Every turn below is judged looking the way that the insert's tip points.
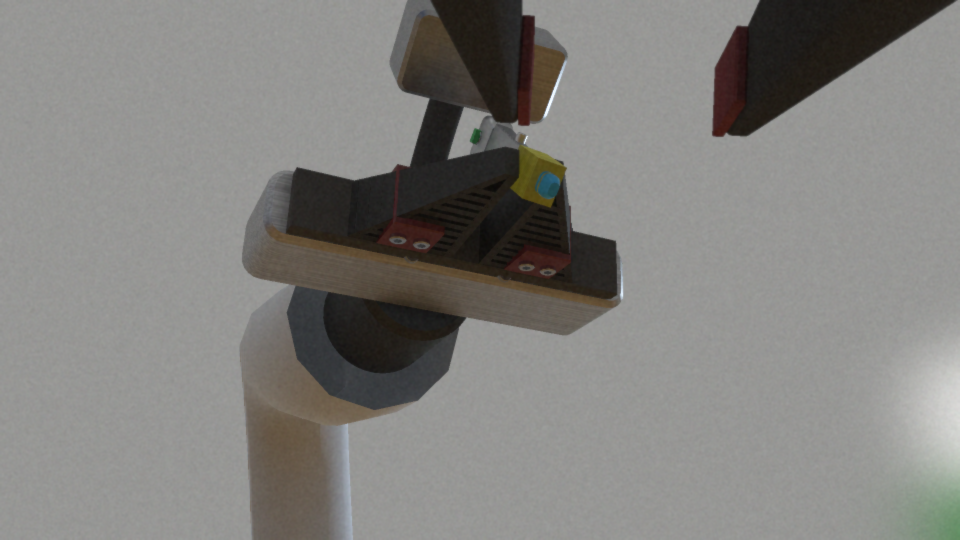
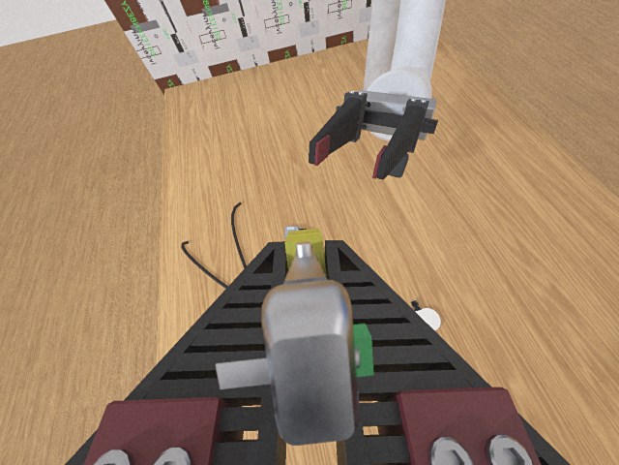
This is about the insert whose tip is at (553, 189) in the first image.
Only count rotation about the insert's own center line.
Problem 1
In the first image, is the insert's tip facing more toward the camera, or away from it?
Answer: Toward
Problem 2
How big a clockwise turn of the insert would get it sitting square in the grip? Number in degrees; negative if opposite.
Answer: +4.5
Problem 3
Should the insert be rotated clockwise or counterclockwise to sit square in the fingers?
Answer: Clockwise
